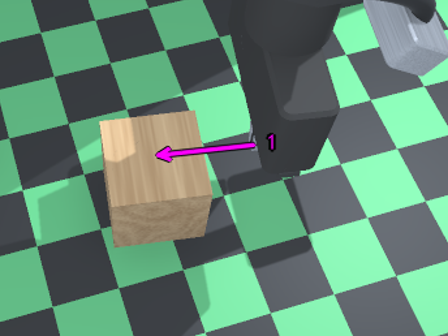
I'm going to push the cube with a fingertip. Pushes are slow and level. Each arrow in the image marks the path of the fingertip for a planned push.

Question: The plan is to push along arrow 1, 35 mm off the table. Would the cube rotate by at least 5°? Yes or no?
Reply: Yes
